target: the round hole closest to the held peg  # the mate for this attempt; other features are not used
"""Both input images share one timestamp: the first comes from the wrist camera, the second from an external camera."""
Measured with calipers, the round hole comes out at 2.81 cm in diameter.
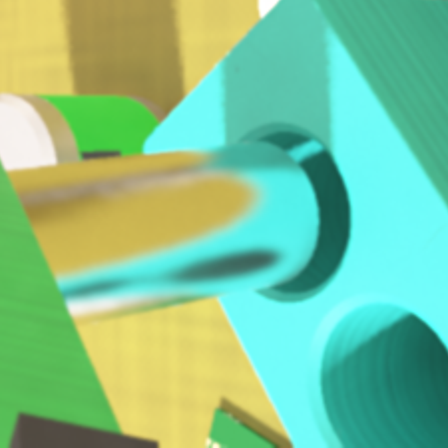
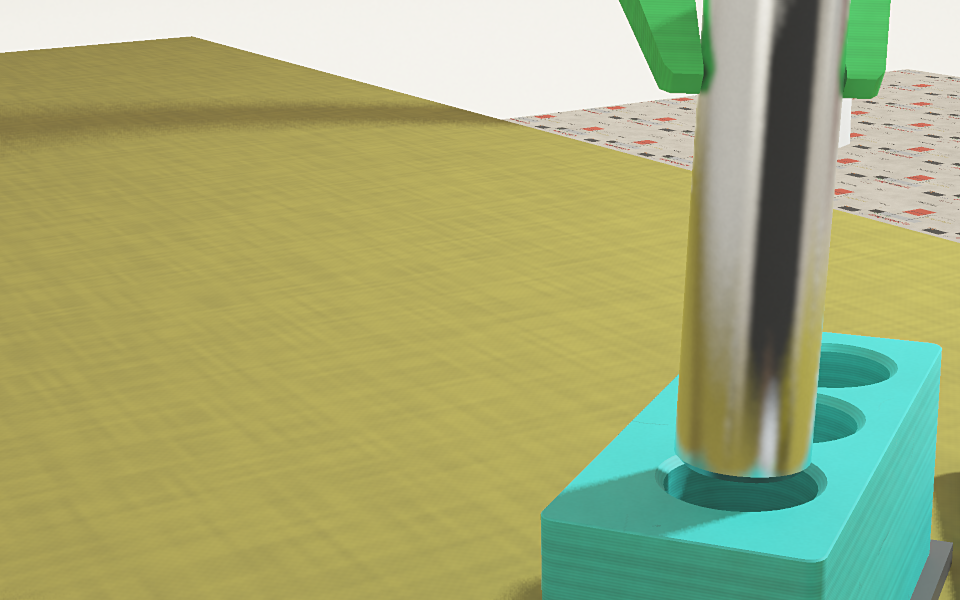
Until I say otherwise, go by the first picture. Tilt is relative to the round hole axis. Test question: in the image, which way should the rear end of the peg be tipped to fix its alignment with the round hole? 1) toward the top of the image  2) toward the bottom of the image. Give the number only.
1
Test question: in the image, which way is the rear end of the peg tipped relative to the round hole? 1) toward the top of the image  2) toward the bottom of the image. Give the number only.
2
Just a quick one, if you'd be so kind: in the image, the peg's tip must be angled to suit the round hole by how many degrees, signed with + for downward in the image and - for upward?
+4°
